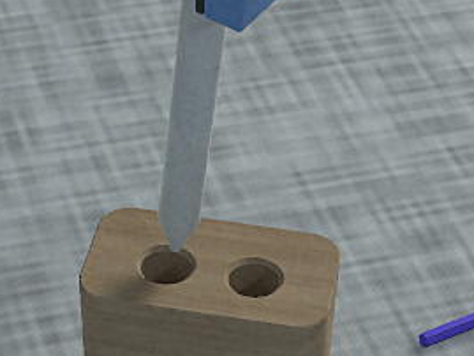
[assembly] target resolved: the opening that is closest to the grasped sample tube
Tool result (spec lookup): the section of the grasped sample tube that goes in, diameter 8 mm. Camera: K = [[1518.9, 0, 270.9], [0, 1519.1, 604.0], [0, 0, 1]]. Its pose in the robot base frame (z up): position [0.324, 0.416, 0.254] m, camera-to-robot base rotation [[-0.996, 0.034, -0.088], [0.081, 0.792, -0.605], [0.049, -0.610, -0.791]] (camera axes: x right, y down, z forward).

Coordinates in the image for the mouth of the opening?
(166, 264)

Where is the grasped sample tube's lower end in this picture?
(175, 248)

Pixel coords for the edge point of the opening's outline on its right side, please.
(191, 264)

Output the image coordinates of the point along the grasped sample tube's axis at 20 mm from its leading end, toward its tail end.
(186, 159)

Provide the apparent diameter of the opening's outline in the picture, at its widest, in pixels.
51 px

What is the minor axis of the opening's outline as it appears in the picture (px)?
34 px

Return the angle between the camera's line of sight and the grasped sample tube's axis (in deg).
53 degrees

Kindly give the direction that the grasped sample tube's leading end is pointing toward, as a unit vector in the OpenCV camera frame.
[-0.15, 0.64, 0.75]

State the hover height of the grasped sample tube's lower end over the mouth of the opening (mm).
3.3 mm

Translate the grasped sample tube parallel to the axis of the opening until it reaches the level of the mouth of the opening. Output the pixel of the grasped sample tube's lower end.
(175, 262)

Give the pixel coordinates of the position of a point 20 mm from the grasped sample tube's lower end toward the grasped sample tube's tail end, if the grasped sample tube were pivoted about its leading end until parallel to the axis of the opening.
(174, 161)

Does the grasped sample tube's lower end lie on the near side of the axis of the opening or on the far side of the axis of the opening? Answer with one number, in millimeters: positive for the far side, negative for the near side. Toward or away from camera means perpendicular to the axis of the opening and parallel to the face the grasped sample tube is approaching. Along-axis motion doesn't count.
0.6

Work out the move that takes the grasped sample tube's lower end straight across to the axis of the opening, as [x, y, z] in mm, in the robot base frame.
[1.7, 0.5, 0.0]

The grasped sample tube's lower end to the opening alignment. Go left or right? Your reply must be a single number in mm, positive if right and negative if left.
-1.7

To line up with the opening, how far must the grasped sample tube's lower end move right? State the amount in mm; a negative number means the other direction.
-1.7

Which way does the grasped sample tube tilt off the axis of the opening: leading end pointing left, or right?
left

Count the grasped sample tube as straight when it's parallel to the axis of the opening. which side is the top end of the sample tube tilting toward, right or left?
right

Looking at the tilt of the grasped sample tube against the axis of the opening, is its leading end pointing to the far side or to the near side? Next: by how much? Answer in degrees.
near side, 2 degrees

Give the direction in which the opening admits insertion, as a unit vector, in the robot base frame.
[0.00, 0.00, -1.00]

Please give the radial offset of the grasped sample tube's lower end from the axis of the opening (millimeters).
1.8 mm
